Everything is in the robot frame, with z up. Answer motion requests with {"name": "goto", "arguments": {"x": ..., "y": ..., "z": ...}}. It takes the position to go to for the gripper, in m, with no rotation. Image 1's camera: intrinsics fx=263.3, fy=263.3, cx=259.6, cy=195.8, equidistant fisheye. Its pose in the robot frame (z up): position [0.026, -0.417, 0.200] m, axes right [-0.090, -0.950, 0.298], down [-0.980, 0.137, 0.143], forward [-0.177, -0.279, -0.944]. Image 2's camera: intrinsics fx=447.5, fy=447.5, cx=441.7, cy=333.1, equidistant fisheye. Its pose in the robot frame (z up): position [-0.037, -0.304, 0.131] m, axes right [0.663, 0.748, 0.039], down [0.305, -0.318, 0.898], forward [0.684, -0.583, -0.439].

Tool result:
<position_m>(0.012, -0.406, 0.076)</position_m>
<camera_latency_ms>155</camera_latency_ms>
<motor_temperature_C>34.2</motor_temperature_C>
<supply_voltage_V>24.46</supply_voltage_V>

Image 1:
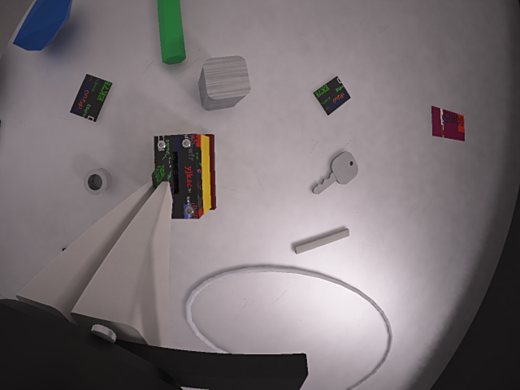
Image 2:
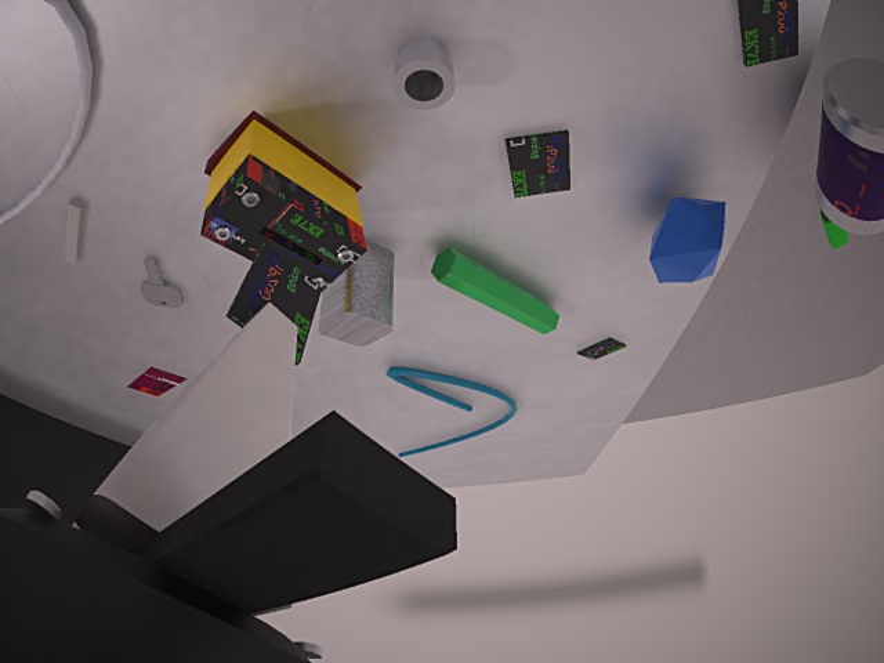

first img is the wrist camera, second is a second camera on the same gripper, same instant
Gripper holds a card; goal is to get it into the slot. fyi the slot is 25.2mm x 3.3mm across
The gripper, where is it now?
(0.012, -0.406, 0.076)
